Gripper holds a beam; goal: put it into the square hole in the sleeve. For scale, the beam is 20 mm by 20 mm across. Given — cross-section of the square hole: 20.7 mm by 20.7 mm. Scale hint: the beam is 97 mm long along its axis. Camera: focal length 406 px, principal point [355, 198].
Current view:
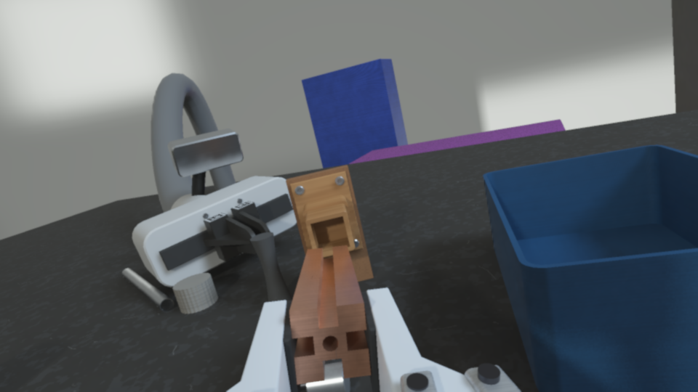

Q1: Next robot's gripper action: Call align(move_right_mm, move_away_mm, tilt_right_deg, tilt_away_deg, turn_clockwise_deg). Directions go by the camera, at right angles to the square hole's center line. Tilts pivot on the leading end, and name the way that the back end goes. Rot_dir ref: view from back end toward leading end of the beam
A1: align(2.3, -0.3, 1, 10, -8)
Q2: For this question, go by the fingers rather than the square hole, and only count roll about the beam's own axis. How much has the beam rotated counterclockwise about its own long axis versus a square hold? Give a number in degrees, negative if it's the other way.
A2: 0
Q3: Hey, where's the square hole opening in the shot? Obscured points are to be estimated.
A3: [330, 235]
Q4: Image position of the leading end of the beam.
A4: [329, 266]
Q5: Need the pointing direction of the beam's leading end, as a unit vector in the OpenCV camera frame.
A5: [-0.07, -0.04, 1.00]
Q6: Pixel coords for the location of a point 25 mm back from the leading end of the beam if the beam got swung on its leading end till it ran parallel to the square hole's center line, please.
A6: [331, 288]
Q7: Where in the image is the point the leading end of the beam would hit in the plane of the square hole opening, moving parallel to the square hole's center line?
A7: [326, 236]
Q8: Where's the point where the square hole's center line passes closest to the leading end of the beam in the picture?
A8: [333, 265]
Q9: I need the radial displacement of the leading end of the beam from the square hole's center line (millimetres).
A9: 2.4
